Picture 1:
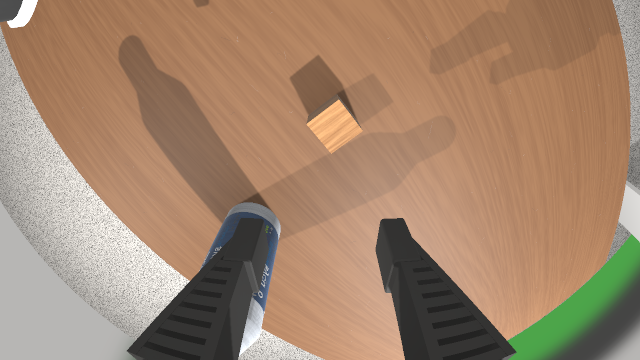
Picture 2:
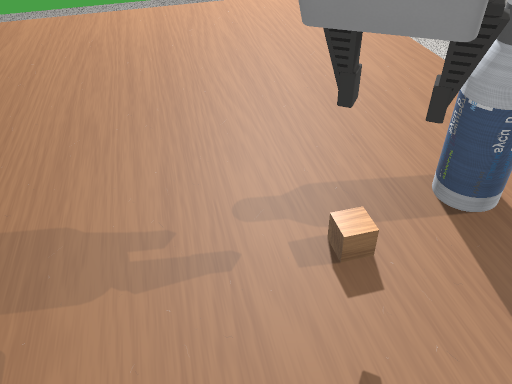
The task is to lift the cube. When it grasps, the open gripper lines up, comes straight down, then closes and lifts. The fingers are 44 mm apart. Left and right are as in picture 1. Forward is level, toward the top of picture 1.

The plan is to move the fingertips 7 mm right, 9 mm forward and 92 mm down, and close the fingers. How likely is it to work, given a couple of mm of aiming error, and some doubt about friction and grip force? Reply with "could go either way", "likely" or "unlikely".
unlikely

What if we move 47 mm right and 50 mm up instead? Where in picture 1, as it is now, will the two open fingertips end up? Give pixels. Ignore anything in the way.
(414, 351) and (531, 319)

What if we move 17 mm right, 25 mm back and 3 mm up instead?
(311, 281) and (407, 278)

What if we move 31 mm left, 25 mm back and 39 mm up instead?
(184, 339) and (294, 355)

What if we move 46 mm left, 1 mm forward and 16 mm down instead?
(184, 207) and (269, 210)

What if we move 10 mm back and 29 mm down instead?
(279, 214) and (364, 214)

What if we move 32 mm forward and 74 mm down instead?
(286, 113) and (358, 113)

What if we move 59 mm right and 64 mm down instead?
(381, 167) and (443, 168)

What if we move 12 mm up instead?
(261, 256) and (383, 257)
